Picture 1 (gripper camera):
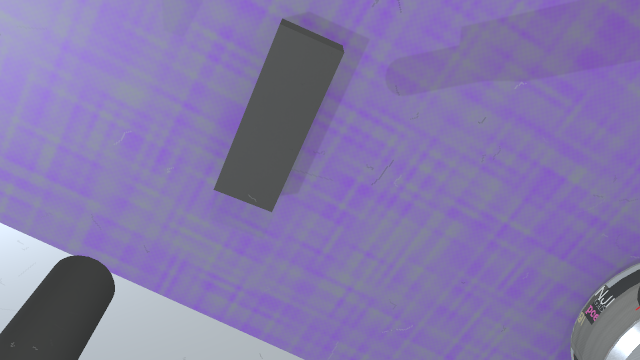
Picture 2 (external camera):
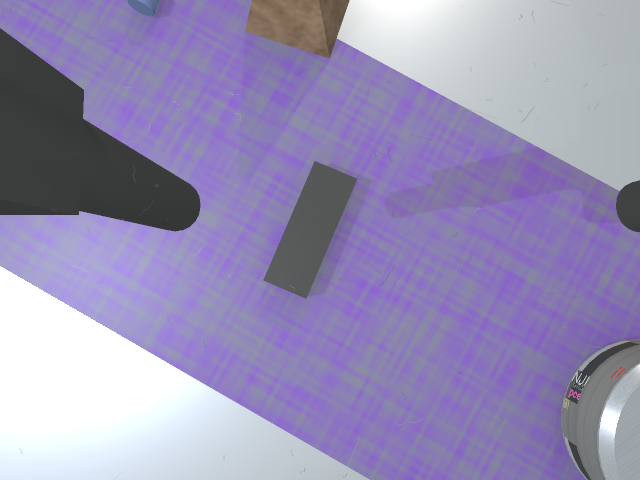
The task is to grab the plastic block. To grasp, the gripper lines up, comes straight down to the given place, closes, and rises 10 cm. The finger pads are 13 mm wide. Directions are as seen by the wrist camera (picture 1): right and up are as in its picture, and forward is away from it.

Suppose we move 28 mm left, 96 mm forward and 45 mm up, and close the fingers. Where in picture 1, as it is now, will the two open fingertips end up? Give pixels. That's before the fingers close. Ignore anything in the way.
[135, 114] and [420, 118]

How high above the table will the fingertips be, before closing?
6 mm

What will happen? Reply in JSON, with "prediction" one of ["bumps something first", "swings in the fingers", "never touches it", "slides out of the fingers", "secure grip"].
{"prediction": "secure grip"}

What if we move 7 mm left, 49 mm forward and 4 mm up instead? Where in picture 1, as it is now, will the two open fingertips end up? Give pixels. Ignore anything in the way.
[152, 236] and [517, 240]
